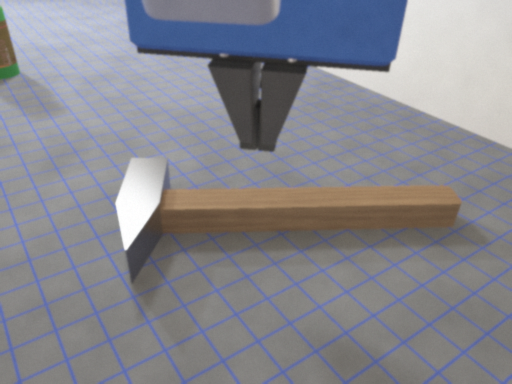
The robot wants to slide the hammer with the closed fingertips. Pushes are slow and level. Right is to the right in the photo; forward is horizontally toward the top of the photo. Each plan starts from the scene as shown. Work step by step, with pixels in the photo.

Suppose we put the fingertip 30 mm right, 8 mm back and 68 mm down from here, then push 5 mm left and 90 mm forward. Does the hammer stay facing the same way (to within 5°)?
Center of mass: [163, 205]
Path: [299, 241] to [284, 172]
Looking along the push, its line passes 95 mm right of the center of mass.
Pushing on the right turns it counterclockwise.
Answer: No

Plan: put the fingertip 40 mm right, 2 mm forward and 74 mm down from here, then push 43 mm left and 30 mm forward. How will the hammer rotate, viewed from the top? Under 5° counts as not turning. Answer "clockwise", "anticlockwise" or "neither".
Center of mass: [163, 205]
Path: [312, 240] to [251, 213]
Looking along the push, its line passes 41 mm right of the center of mass.
Pushing on the right turns it counterclockwise.
Answer: anticlockwise

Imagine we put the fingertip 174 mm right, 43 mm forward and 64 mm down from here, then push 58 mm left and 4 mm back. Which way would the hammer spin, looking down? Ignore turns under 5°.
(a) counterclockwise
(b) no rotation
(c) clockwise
Center of mass: [163, 205]
Path: [481, 198] to [407, 200]
The line of the push goes through the center of mass.
That leaves almost no lever to turn it.
Answer: b
